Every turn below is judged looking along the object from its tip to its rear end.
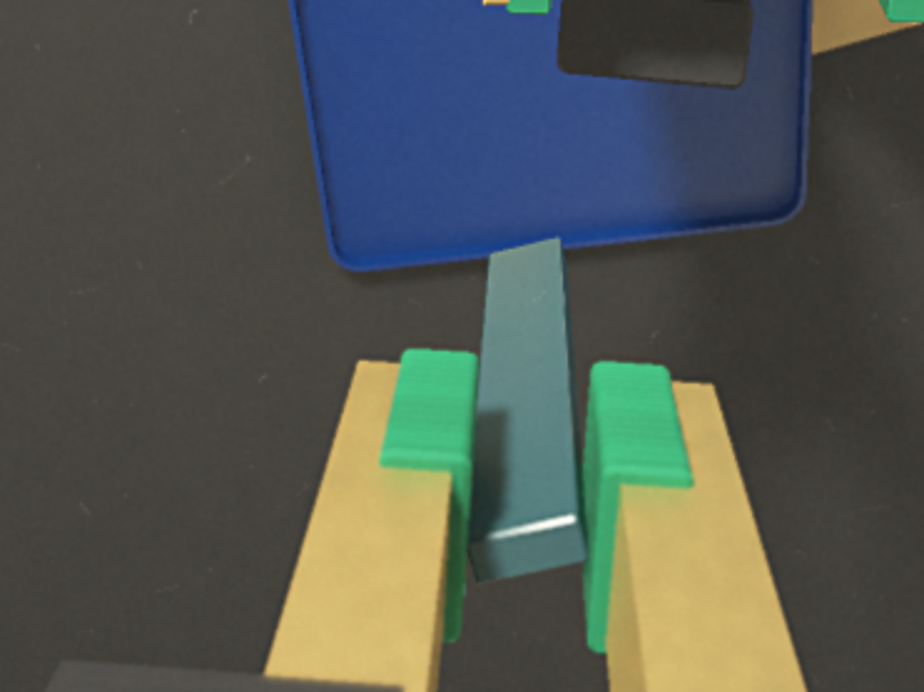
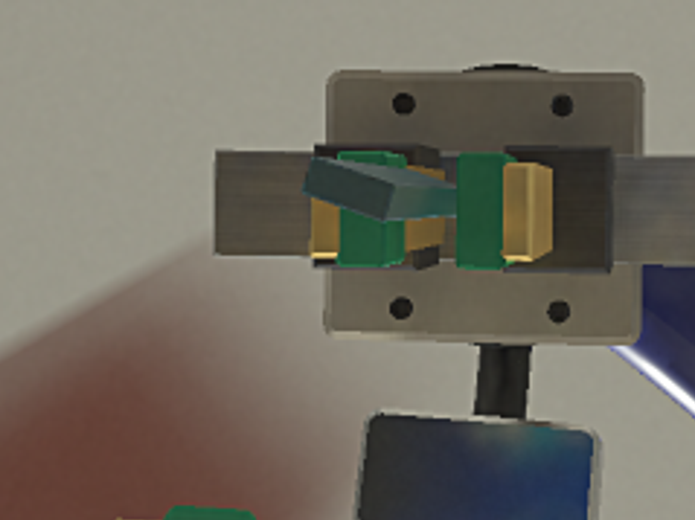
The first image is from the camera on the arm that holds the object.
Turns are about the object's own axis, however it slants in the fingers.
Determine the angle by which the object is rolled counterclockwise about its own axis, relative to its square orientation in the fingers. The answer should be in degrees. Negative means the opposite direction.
-18.3
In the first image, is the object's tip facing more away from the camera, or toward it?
Away
